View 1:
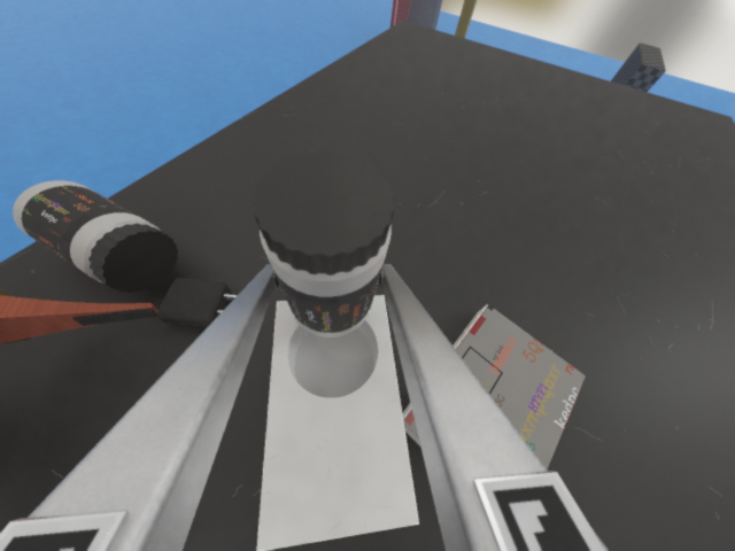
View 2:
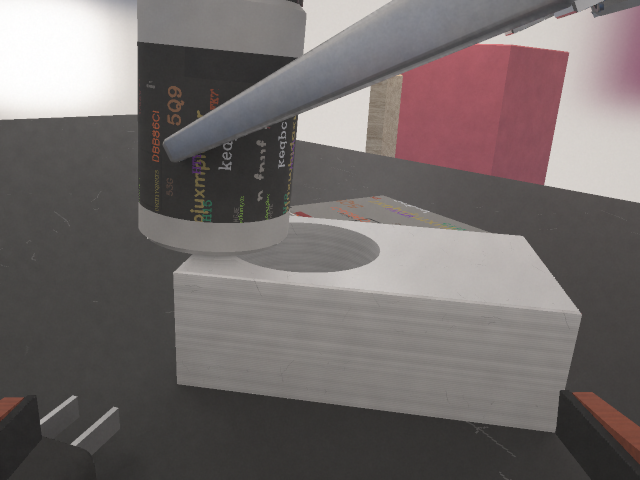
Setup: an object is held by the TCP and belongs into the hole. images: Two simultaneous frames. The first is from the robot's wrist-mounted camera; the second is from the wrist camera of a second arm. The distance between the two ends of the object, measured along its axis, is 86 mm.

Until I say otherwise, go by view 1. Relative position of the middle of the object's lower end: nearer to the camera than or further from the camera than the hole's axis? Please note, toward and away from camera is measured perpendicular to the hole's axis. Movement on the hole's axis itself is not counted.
Further

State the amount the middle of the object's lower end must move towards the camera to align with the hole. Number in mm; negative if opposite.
31.2

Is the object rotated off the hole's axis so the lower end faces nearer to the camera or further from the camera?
Further

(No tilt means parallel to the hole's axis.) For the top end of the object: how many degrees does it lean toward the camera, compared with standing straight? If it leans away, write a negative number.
+2.6°

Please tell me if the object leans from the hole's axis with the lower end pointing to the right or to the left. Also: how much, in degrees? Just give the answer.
Left, 0.2°

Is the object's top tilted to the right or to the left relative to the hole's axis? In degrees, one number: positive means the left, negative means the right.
-0.2
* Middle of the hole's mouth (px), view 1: [333, 348]
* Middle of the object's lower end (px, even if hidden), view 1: [331, 298]
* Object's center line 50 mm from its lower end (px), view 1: [329, 255]
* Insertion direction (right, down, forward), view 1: [-0.08, 0.52, 0.85]
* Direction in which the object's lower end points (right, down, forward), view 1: [-0.09, 0.48, 0.87]
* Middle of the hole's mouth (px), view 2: [304, 244]
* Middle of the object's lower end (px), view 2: [214, 232]
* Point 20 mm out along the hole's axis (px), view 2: [306, 186]
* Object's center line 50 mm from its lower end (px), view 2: [220, 81]
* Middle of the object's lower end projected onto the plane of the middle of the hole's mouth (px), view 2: [214, 236]
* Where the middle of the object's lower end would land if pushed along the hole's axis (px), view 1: [331, 299]
